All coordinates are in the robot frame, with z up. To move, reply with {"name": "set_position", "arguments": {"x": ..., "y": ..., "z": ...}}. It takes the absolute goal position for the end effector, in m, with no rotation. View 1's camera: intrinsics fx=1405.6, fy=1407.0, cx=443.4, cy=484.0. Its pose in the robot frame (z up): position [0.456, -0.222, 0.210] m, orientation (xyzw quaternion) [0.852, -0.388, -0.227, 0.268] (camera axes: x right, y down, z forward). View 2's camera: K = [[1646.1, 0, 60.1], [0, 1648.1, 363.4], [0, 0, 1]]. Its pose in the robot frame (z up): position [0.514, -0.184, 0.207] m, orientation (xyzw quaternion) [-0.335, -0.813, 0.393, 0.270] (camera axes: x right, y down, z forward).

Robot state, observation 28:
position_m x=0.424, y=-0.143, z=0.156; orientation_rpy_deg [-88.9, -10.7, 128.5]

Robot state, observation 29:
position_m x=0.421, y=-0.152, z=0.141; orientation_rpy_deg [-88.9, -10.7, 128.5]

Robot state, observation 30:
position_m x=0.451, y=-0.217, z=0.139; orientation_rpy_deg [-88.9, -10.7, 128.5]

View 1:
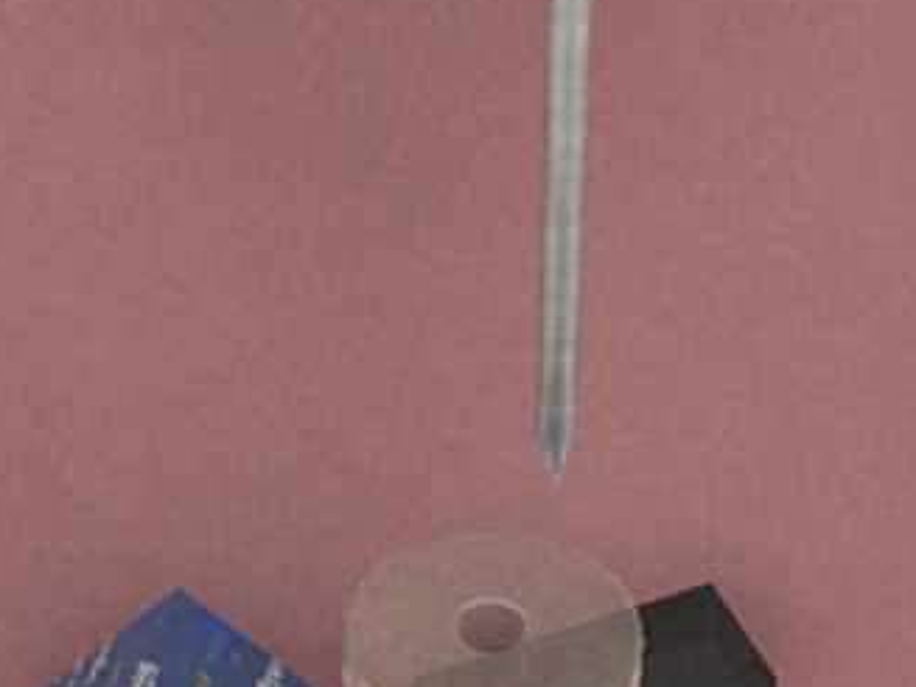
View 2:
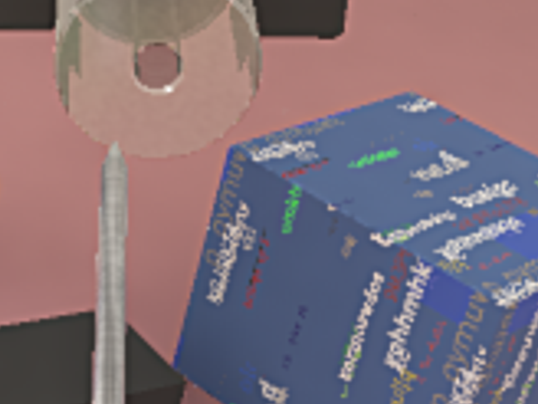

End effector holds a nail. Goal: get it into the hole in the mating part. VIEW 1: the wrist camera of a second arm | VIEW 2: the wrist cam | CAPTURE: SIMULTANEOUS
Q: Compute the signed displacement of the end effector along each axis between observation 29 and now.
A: x=0.030, y=-0.065, z=-0.002

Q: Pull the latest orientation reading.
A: [-88.9, -10.7, 128.5]
